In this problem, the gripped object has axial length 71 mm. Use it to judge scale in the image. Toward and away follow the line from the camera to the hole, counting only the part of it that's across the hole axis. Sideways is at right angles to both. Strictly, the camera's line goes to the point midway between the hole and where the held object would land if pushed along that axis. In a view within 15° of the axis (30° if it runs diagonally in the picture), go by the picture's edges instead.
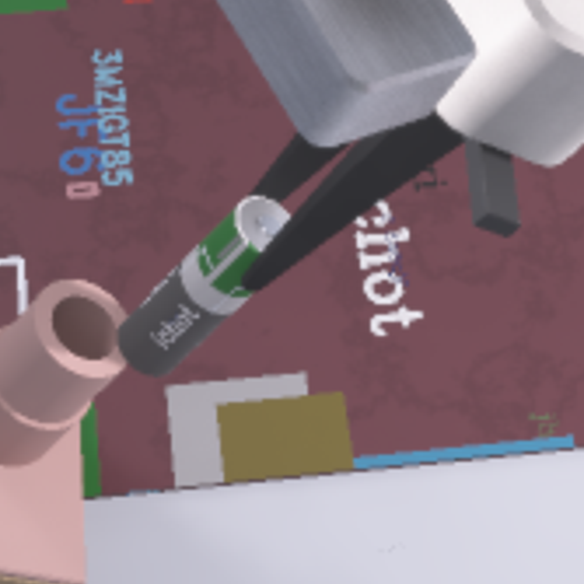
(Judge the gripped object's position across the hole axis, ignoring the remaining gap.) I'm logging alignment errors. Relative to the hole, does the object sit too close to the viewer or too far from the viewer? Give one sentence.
It sits too far from the viewer.
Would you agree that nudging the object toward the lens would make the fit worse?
No
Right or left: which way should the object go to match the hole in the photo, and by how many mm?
Left, 17.3 mm
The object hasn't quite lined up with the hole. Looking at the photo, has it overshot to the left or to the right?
It has overshot to the right.
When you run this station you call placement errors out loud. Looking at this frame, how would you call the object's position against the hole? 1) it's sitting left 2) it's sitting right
2
